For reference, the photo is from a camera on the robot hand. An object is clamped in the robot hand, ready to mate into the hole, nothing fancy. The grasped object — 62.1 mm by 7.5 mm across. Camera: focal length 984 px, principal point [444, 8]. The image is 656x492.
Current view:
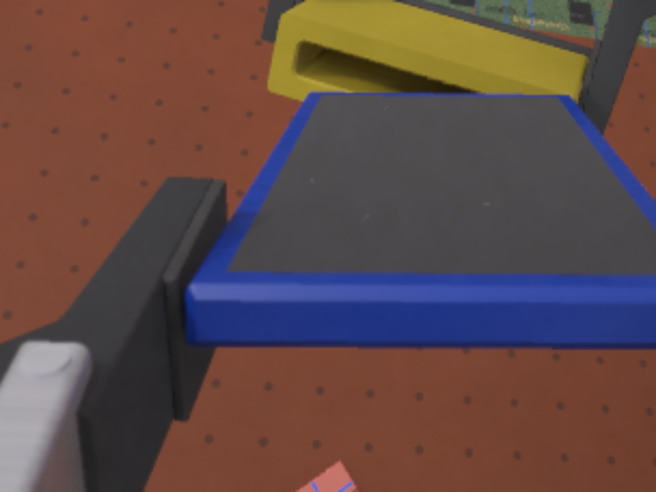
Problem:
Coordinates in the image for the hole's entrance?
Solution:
[416, 94]
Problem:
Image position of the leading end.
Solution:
[439, 107]
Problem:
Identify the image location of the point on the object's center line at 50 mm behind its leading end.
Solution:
[444, 161]
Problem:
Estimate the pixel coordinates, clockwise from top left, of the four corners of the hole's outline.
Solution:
[299, 41], [546, 114], [537, 148], [292, 74]
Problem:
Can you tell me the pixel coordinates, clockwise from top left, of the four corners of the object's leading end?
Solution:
[313, 95], [565, 98], [565, 119], [312, 117]
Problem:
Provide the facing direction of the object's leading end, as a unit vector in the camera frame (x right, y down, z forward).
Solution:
[-0.02, -0.10, 0.99]
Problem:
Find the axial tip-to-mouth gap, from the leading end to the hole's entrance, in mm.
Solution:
7 mm
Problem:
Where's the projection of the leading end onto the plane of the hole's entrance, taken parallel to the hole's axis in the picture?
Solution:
[446, 98]
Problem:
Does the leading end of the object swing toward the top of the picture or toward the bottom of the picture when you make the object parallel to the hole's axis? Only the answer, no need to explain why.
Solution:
Up
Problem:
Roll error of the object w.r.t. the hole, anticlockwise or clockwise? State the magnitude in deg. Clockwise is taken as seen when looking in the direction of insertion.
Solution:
Anticlockwise, 13°
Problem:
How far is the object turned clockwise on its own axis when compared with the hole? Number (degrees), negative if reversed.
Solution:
-13
